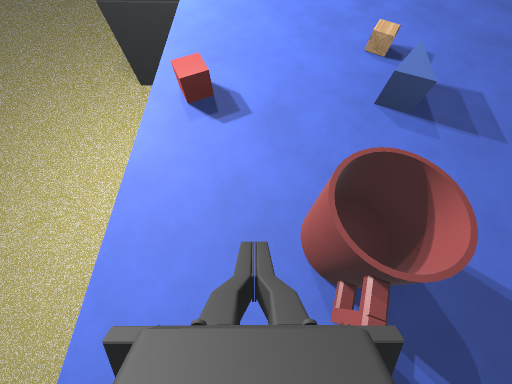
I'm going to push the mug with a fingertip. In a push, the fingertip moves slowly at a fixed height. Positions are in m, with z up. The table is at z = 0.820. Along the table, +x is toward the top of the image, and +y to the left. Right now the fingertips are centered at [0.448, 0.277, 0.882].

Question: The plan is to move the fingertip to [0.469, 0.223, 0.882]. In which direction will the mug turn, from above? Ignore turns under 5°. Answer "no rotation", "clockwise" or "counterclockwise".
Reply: clockwise

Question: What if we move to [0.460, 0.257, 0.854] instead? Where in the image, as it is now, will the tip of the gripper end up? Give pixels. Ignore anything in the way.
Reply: [282, 243]

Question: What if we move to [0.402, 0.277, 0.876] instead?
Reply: [253, 345]

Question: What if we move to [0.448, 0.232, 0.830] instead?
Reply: [309, 264]

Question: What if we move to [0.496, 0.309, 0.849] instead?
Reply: [215, 200]
